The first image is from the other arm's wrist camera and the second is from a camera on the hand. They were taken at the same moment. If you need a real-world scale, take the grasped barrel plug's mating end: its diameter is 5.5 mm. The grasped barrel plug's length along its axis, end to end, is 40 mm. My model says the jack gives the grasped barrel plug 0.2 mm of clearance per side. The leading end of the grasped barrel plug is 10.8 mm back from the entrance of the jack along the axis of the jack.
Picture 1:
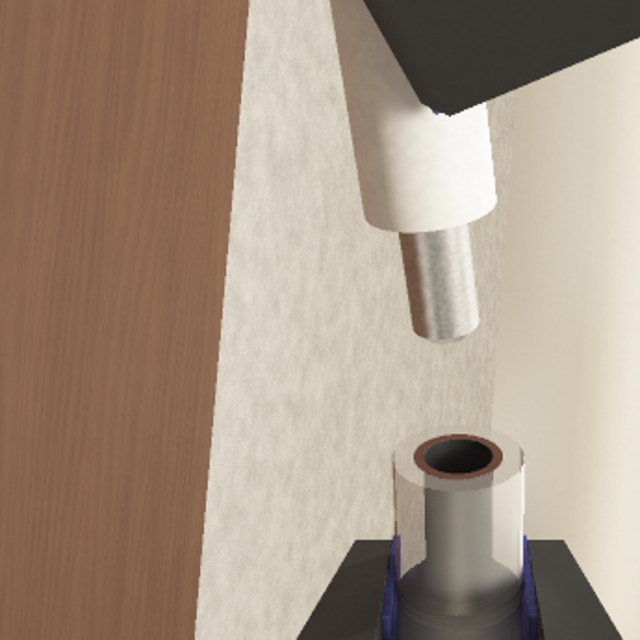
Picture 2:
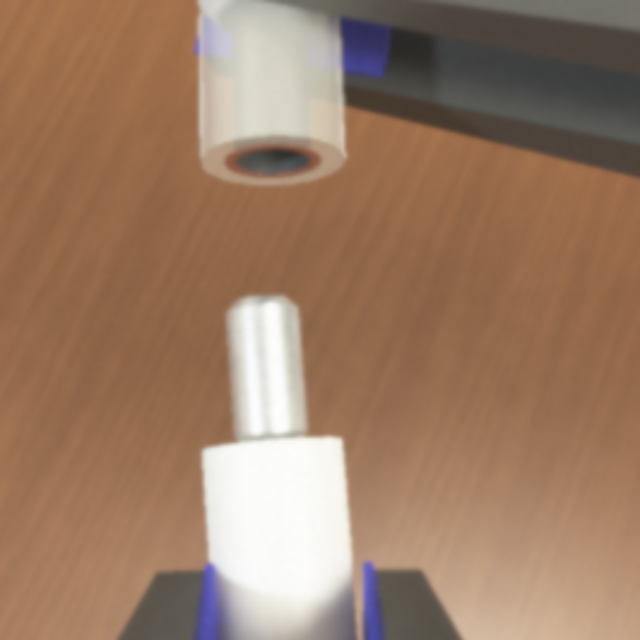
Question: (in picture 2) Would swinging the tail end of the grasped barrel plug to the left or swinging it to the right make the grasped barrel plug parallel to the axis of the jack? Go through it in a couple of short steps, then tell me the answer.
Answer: Tip at (261, 299)
20 mm back along its center line: (281, 568)
If it were straight, that would be at (267, 568)
The difference has a component of 13.8 px to the right
At about 13.77 px/mm, that's 13.8 / 13.77 = 1.0 mm
Its tail end leans asin(1.0 / 20) = 3° that way, so its tip points to the left
Answer: left
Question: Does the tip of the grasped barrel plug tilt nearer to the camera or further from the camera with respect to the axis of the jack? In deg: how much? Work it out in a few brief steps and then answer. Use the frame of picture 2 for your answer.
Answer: If it were straight, the grasped barrel plug would be seen about 75° from end-on
It's seen about 81° from end-on
Its tail end leans 81 - 75 = 6° further from the camera, so its tip points nearer to the camera
Answer: nearer, 6°
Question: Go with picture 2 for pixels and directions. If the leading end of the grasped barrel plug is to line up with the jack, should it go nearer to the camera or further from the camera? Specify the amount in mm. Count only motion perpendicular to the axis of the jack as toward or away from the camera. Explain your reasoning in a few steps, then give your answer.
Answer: Picture 2: tip at (261, 299), jack at (272, 161)
Picture 1: tip at (447, 333), jack at (458, 456)
Let g be the gap along the axis, d the offset away from picture 2's camera, and s the offset to the right in picture 2
s ≈ -1.2 mm
In picture 2 it looks 10.5 mm out along the axis: 0.94 g + 0.35 d = 10.5
In picture 1 it looks -0.8 mm across the axis (right is positive): -1.0 d - 0.05 s = -0.8
Solving: g = 10.8 mm, d = 0.9 mm
Answer: nearer, 0.9 mm
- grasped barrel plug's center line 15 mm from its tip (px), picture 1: (423, 158)
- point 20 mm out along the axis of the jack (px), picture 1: (456, 231)
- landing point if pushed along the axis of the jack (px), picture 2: (257, 165)
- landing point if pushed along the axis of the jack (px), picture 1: (448, 449)
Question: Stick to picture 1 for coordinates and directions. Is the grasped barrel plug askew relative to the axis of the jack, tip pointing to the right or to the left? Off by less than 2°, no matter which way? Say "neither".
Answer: right
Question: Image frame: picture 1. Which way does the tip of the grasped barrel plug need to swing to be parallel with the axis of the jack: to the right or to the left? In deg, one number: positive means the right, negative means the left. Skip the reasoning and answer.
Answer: -6
